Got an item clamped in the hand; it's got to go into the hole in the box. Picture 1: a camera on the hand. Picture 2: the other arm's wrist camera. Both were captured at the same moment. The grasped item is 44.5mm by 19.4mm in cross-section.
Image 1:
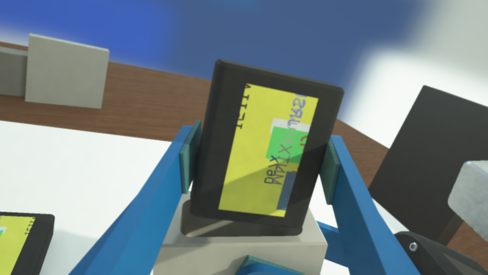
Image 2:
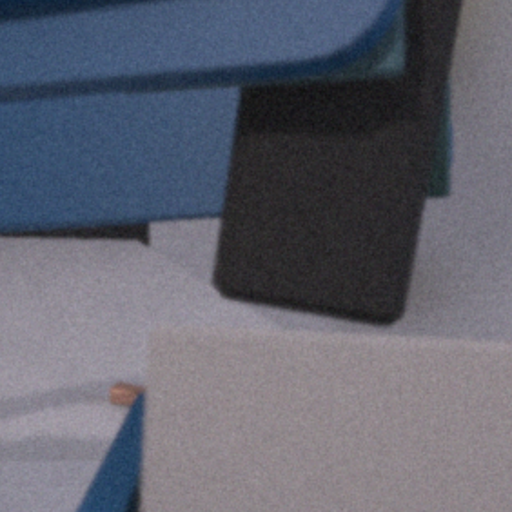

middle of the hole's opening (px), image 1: (241, 216)
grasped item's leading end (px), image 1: (244, 210)
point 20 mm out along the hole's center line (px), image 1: (245, 174)
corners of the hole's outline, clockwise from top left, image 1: (183, 198), (290, 199), (305, 235), (178, 237)
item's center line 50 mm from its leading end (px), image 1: (275, 88)
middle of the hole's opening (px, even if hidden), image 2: (334, 339)
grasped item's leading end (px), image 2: (312, 295)
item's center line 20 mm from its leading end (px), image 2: (341, 121)
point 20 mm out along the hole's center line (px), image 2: (343, 169)
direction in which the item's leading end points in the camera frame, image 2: [-0.17, 0.96, 0.20]
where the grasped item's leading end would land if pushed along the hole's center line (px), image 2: (310, 337)
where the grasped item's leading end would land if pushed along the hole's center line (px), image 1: (243, 220)
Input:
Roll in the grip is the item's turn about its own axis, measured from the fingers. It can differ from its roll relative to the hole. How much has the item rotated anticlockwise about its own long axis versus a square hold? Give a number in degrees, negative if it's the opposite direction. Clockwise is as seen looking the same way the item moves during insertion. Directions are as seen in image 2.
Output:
13
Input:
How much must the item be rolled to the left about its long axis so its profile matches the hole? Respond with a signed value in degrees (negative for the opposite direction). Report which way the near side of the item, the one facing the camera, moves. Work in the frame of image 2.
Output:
1
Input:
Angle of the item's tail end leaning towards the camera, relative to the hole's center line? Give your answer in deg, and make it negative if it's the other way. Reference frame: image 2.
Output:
9
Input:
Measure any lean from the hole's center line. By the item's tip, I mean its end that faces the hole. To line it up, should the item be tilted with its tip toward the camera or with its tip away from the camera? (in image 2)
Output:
Tilt it 9° with its tip toward the camera.
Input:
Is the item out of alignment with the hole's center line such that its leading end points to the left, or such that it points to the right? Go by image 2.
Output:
left
